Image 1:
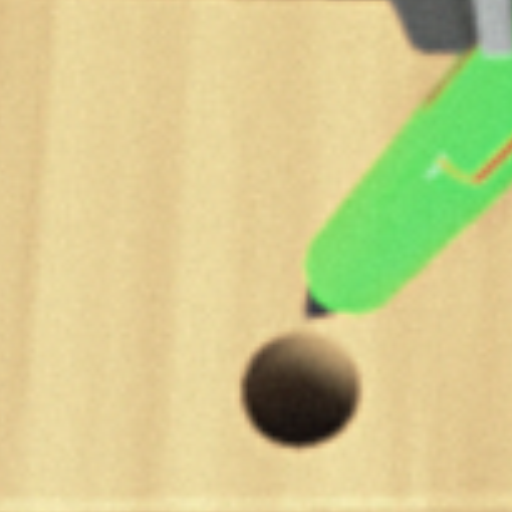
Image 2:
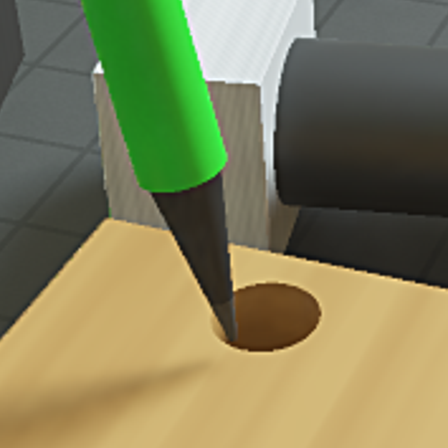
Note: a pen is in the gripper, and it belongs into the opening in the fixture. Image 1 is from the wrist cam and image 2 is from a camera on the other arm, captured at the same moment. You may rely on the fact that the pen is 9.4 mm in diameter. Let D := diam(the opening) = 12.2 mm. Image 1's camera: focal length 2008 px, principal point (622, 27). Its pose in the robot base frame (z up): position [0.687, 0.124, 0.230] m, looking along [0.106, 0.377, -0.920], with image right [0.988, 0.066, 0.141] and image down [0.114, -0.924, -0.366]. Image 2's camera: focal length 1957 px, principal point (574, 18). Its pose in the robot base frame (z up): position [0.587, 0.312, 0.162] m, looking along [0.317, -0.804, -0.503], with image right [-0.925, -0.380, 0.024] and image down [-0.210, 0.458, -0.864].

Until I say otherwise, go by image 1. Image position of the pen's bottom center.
(307, 316)
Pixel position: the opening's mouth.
(301, 389)
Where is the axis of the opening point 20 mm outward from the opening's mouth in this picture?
(299, 346)
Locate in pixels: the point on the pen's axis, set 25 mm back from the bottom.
(362, 256)
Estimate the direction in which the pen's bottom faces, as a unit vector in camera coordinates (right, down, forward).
[-0.34, 0.35, 0.88]
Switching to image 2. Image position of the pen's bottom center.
(233, 338)
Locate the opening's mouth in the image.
(265, 316)
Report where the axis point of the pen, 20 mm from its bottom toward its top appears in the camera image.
(185, 181)
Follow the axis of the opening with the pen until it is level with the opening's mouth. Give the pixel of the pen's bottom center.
(234, 355)
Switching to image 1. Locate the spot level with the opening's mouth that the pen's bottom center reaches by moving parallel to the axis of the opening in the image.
(307, 321)
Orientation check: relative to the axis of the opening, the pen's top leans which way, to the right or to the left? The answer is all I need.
Right
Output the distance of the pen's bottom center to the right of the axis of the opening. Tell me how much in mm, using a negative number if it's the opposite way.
0.3
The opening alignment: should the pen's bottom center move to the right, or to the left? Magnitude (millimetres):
0.3 mm left
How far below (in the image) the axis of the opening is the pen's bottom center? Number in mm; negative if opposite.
-7.1
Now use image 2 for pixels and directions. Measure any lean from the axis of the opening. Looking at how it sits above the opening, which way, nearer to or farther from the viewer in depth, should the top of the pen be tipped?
Toward the viewer
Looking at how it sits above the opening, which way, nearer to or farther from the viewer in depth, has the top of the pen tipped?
Away from the viewer
